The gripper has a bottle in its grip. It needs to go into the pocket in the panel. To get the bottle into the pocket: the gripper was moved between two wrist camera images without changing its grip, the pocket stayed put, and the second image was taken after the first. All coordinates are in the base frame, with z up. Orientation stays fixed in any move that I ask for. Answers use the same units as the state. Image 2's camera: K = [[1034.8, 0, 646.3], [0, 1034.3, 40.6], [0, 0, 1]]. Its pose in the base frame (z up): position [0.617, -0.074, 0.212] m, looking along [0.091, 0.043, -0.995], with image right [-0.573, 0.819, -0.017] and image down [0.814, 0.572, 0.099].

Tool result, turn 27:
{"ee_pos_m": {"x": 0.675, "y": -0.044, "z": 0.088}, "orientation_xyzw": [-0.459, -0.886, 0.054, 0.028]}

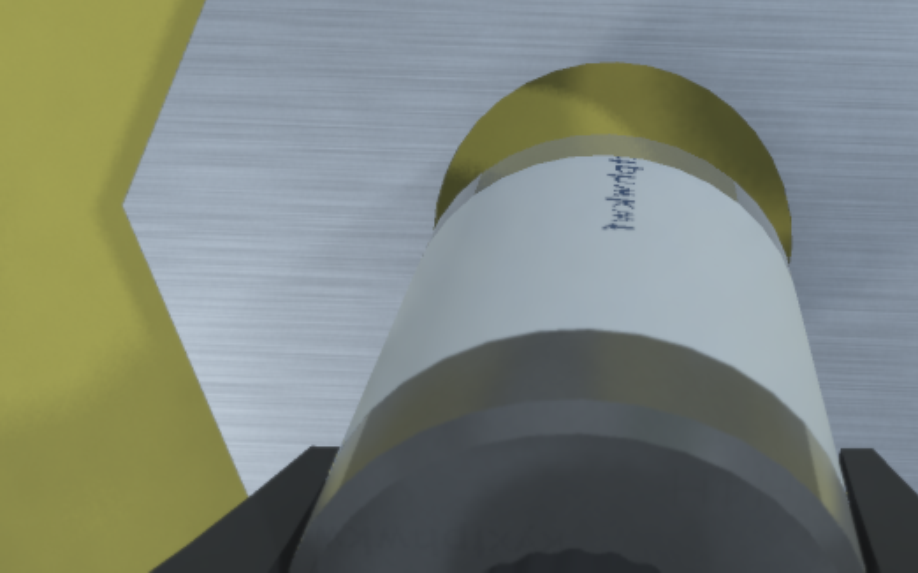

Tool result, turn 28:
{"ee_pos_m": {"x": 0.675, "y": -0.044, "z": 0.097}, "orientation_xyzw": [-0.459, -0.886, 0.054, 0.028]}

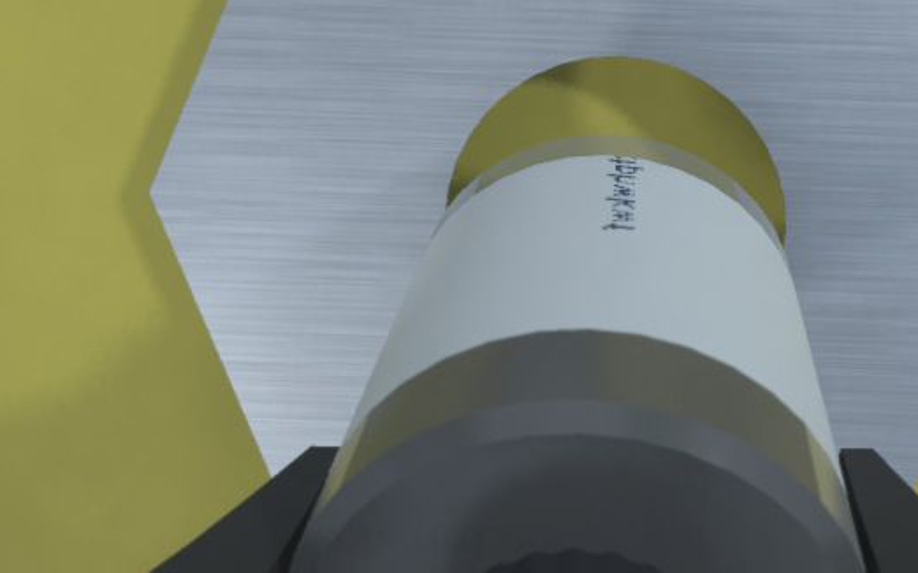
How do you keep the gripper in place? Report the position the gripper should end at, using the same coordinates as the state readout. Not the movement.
{"x": 0.675, "y": -0.044, "z": 0.097}
